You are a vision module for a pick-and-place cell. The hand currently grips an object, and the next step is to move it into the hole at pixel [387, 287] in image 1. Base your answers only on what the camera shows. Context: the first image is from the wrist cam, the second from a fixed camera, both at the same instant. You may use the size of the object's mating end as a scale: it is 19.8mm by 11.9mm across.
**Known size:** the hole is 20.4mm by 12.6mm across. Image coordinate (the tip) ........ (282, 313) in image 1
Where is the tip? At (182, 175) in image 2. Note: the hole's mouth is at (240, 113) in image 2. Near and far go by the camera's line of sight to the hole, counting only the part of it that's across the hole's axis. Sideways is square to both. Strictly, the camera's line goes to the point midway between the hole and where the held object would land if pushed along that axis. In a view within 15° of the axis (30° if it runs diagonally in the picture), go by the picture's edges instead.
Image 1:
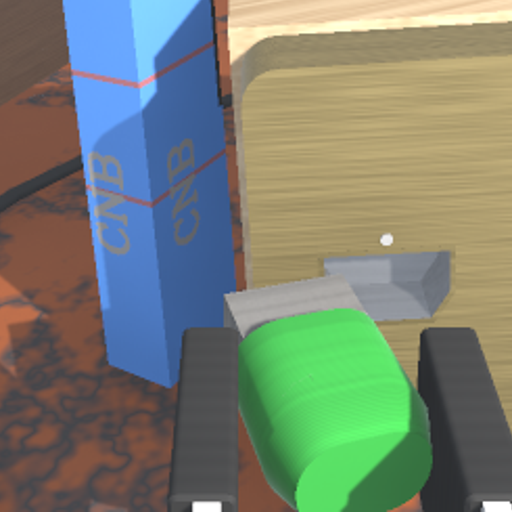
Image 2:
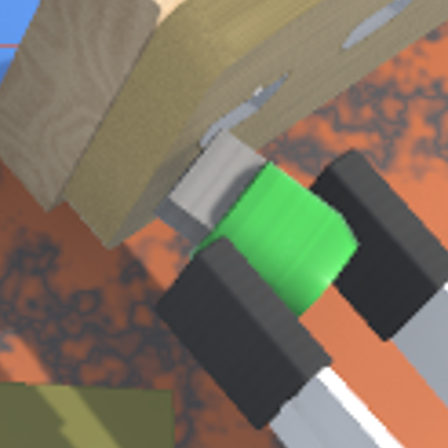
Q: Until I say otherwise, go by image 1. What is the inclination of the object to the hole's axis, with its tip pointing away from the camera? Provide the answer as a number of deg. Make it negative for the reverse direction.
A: -6

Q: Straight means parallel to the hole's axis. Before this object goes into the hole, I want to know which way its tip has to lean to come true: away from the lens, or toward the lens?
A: Away from the lens

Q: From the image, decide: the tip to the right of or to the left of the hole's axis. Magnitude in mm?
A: 17.5 mm left

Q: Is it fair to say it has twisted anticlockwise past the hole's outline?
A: No

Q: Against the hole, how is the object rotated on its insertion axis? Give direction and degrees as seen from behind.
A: Clockwise 4°

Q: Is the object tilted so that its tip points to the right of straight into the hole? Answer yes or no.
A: no

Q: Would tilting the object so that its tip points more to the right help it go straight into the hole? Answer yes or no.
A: yes
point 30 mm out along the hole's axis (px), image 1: (417, 415)
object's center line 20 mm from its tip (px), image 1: (326, 400)
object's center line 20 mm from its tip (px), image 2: (265, 237)
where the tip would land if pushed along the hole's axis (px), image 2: (171, 162)
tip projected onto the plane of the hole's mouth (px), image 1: (281, 300)
